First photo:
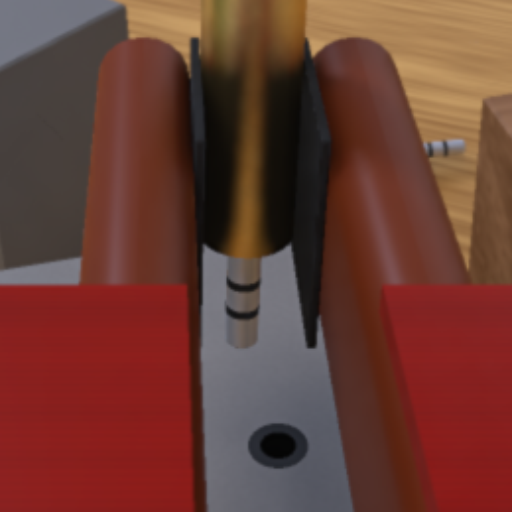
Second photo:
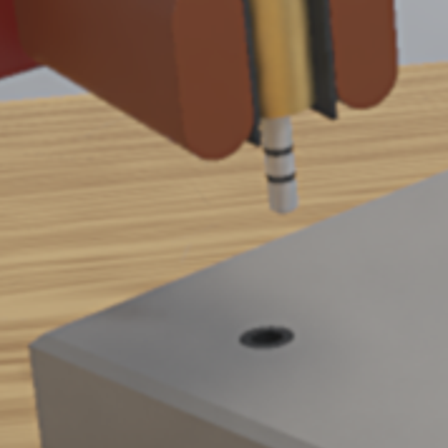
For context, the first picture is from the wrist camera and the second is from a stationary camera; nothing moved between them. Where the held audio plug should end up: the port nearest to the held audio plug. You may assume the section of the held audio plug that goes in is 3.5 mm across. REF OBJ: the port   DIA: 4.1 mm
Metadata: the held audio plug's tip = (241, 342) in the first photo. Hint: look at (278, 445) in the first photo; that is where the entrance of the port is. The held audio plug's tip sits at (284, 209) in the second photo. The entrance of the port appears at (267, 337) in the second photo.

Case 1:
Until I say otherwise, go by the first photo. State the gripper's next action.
Swing the held audio plug's tail end 3.6° to the left and 4.9° toward the viewer, pivoting on its tip. Move the held audio plug 3.7 mm to the right. Then guide it straight in.
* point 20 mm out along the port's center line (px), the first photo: (275, 311)
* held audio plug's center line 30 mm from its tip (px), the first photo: (250, 90)
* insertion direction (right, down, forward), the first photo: [0.07, 0.82, 0.56]
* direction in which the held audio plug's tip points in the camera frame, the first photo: [0.00, 0.87, 0.50]
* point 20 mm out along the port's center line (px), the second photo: (254, 182)
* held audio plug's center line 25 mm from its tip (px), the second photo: (265, 13)
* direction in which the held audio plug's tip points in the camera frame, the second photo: [0.08, 0.91, 0.40]
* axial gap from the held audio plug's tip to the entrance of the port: 15.7 mm
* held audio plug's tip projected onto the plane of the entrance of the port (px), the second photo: (293, 330)
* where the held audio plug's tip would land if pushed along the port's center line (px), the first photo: (245, 445)
